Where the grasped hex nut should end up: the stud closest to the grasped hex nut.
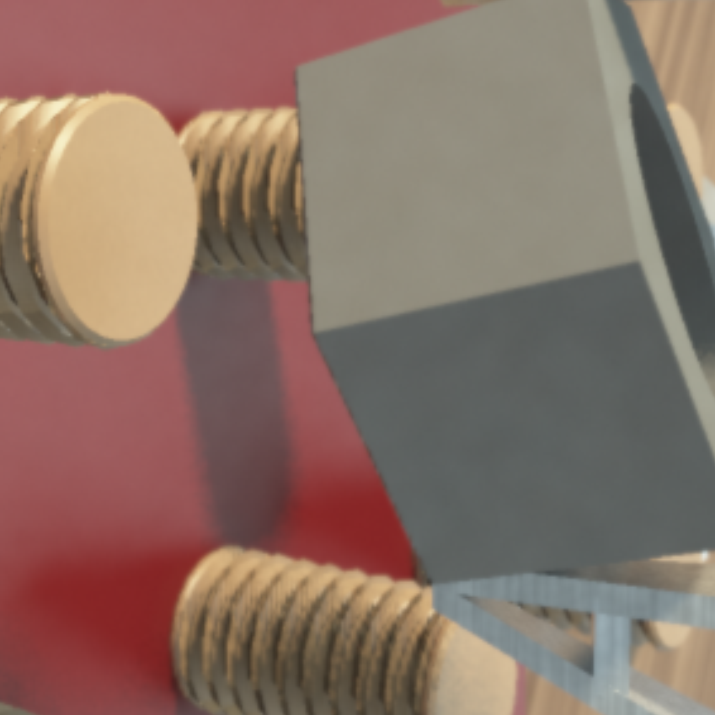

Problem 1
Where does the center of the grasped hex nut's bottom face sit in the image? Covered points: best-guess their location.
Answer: (401, 310)

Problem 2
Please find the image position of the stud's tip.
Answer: (126, 220)

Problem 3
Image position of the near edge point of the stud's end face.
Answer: (48, 215)

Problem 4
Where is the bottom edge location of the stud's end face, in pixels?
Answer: (122, 339)

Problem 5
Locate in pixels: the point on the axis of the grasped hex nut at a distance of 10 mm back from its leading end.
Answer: (560, 274)

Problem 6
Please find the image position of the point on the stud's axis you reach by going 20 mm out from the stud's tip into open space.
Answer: (368, 223)

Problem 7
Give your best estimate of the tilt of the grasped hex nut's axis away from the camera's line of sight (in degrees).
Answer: 74

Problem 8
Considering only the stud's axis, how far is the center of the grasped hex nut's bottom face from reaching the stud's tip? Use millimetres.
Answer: 22 mm

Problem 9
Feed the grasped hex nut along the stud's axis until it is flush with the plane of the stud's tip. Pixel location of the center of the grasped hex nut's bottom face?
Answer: (135, 294)

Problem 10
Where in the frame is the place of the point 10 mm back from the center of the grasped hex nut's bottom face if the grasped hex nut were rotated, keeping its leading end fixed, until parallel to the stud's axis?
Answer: (554, 319)

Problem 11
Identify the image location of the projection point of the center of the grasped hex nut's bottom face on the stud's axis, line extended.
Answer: (393, 224)

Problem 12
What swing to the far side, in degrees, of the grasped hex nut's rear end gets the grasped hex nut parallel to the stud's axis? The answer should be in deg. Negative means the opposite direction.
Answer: -12

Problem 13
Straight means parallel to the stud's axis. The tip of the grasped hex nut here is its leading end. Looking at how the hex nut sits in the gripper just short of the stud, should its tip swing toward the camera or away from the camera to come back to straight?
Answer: Its tip should swing 12° away from the camera.

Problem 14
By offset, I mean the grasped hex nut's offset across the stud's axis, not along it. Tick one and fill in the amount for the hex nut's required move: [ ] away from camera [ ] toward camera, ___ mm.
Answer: Toward camera, 1 mm

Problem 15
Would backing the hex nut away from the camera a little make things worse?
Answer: Yes

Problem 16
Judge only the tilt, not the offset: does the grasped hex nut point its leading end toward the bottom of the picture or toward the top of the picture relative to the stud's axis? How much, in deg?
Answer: 16 degrees down

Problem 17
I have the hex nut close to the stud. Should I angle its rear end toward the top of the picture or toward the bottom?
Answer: Bottom

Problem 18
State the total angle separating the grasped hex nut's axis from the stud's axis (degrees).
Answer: 20
